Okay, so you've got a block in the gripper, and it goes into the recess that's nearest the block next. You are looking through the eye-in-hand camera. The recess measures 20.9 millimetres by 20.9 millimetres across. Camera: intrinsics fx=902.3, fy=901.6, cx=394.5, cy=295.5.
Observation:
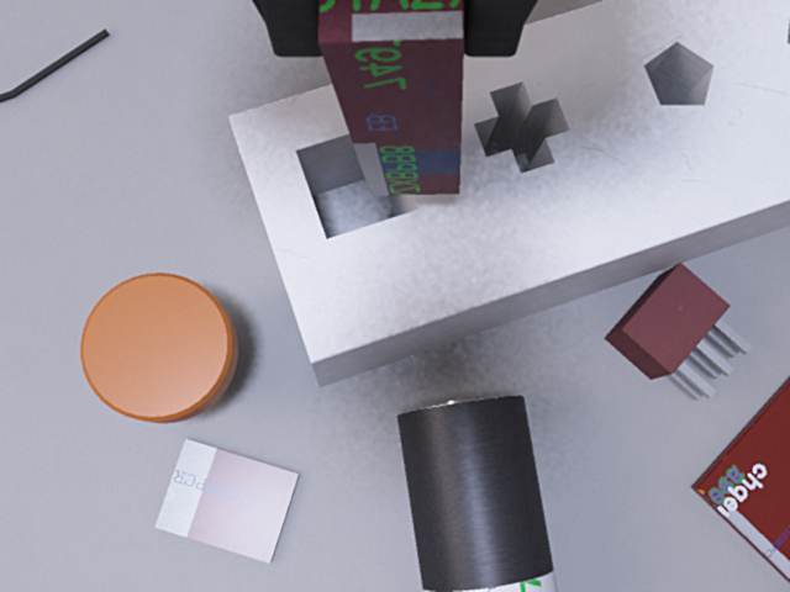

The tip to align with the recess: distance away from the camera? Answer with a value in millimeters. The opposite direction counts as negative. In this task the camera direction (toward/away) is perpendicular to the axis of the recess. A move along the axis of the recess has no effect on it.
-3.1

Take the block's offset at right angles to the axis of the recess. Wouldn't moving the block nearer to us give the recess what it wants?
Yes

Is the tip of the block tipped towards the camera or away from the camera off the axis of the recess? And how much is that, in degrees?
Away, 2.7°

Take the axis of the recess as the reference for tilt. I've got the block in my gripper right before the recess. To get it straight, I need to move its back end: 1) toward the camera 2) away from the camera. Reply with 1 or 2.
2

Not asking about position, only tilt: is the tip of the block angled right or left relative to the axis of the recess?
Right

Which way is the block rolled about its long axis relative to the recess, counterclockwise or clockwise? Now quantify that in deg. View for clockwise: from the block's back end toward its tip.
Clockwise, 19.3°

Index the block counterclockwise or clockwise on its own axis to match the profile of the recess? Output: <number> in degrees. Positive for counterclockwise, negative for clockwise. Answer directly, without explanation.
19.3
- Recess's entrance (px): (356, 179)
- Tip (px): (414, 152)
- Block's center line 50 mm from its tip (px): (400, 47)
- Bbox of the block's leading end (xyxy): [370, 108, 459, 195]
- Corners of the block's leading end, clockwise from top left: (371, 111), (458, 108), (459, 194), (370, 195)
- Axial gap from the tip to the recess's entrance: 13.3 mm
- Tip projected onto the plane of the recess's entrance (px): (410, 173)
